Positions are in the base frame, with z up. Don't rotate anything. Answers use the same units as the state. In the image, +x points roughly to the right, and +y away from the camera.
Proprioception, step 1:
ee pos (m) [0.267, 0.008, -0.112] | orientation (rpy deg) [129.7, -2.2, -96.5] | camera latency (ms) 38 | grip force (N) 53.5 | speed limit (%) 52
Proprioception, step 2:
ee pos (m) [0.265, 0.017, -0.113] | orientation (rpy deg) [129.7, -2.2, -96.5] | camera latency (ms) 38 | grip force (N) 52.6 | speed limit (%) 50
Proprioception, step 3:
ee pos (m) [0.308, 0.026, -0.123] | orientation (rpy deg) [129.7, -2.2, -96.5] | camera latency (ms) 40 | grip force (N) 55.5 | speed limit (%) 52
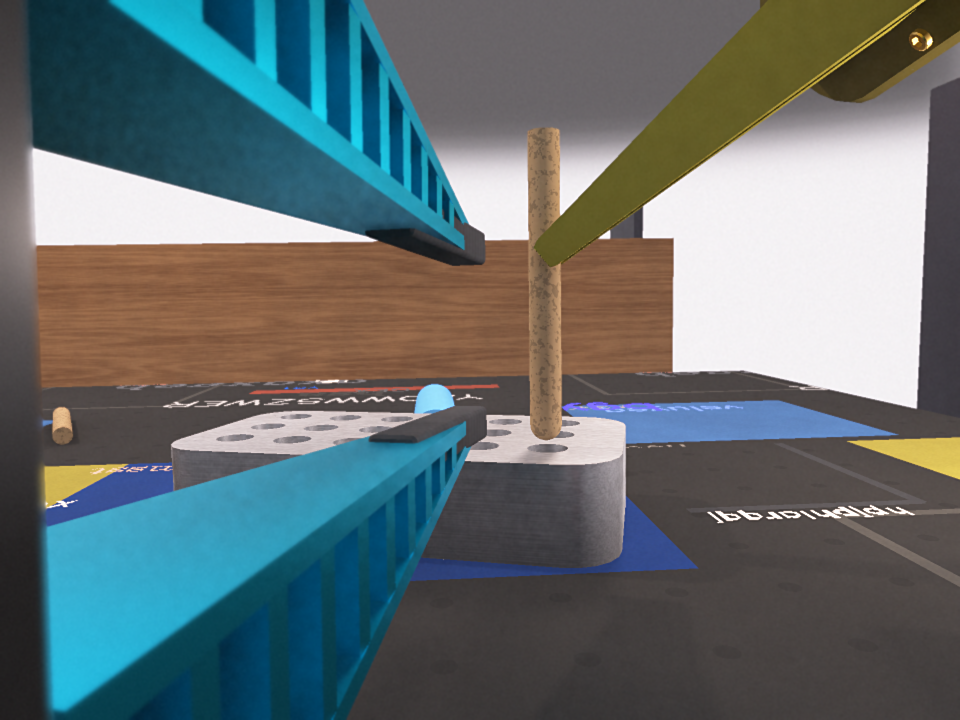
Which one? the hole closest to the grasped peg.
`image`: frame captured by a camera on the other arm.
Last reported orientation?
[129.7, -2.2, -96.5]
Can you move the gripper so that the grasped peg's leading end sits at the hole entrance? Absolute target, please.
[0.308, 0.026, -0.125]
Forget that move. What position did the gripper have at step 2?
[0.265, 0.017, -0.113]
